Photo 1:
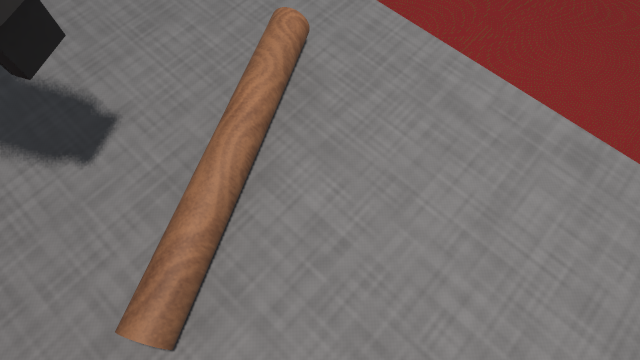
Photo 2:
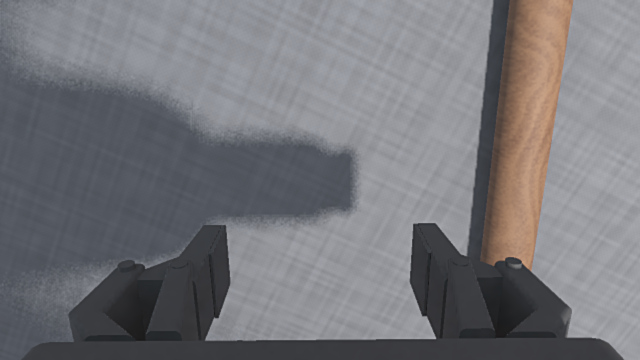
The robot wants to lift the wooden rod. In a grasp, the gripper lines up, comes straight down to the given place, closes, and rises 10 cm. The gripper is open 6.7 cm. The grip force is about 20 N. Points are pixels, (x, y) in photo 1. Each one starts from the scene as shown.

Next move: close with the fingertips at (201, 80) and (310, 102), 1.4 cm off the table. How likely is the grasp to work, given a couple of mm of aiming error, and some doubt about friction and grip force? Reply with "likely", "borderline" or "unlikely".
likely

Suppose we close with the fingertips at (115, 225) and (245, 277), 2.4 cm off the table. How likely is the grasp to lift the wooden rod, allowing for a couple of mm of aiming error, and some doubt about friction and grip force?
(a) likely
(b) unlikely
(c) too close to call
b

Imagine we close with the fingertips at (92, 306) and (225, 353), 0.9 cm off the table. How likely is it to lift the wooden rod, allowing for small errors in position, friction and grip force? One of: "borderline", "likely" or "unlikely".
likely
